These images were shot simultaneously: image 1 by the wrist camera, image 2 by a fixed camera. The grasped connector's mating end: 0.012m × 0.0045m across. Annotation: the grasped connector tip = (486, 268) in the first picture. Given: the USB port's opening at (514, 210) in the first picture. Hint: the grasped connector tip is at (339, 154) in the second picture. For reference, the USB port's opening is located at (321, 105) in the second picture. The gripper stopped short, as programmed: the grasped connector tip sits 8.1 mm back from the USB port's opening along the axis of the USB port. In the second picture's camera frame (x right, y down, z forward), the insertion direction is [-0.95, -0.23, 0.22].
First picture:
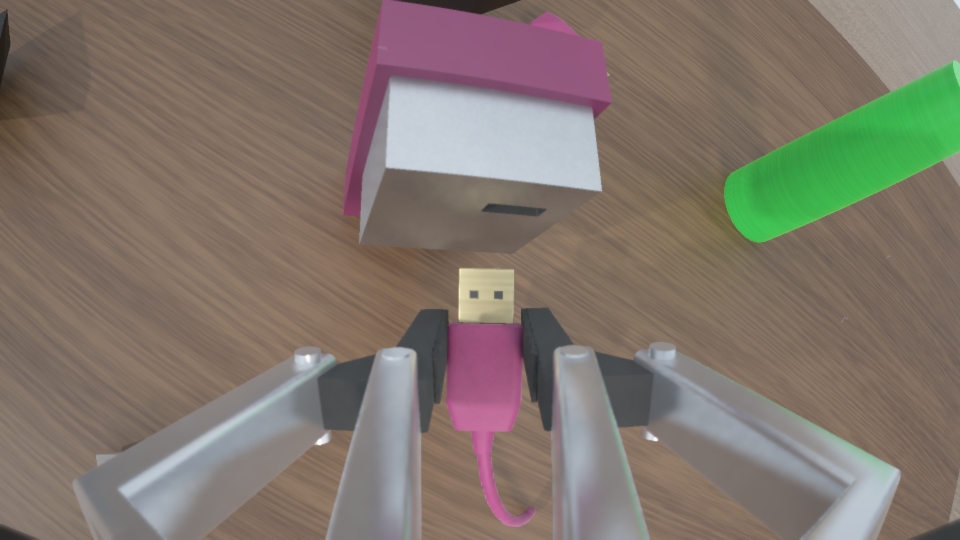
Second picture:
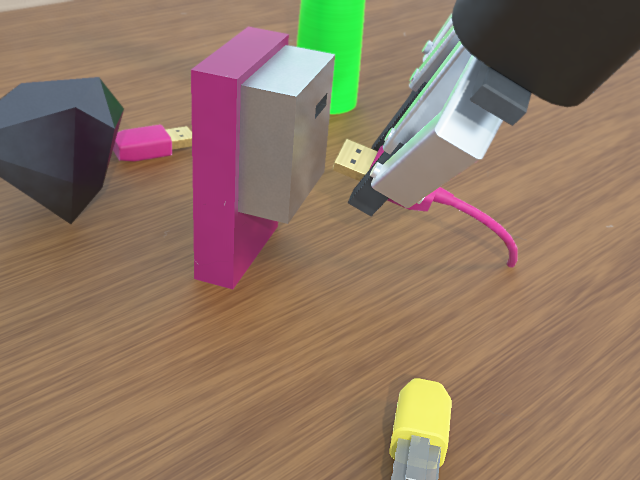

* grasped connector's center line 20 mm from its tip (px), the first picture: (484, 359)
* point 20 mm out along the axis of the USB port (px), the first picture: (518, 310)
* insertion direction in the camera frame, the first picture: [-0.02, -0.97, 0.23]
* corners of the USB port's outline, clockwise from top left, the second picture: (327, 92), (326, 105), (314, 119), (315, 105)
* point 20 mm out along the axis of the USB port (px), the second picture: (378, 117)
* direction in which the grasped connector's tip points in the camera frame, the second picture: [-0.92, -0.39, 0.09]
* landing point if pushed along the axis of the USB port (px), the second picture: (317, 149)
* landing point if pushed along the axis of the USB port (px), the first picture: (485, 233)
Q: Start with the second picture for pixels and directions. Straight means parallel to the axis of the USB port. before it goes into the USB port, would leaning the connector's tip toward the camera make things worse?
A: yes
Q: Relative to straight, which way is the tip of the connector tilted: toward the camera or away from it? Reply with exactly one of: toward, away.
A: toward
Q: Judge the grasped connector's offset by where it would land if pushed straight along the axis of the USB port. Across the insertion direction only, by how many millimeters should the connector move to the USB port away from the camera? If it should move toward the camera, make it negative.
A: -6.8 mm
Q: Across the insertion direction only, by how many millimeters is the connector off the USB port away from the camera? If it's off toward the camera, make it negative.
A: +6.8 mm
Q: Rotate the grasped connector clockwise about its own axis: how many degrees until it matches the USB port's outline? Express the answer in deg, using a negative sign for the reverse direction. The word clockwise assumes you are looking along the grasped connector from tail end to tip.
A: 19
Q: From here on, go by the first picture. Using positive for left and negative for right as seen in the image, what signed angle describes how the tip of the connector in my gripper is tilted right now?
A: -3°
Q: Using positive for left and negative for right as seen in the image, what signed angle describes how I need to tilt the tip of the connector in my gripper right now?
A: 3°
